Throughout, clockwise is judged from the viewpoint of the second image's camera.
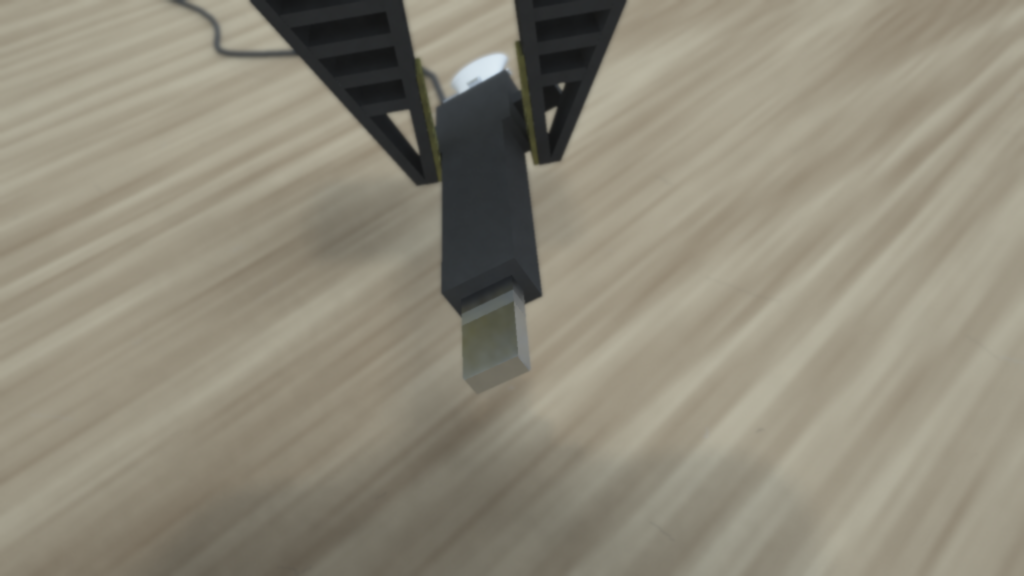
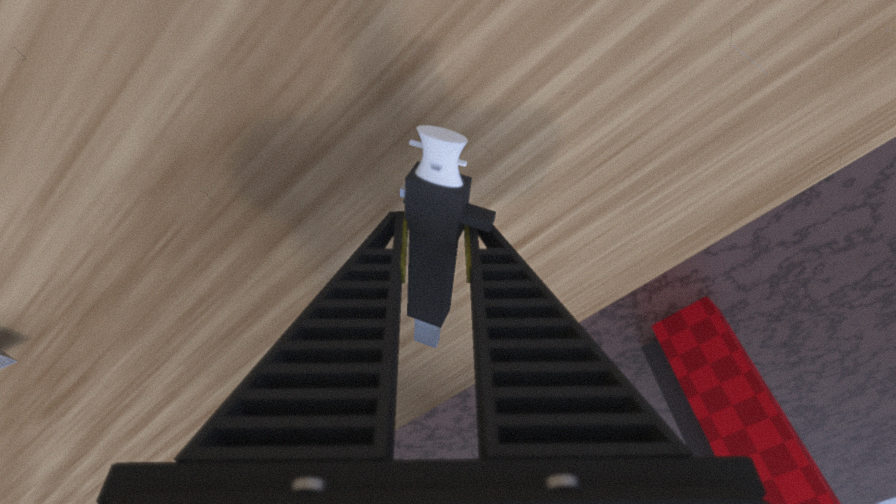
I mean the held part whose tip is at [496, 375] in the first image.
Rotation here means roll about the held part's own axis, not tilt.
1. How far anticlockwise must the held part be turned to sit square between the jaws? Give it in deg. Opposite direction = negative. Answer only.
22
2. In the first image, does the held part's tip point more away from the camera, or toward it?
toward
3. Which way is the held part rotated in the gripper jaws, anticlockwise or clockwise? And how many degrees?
22° clockwise
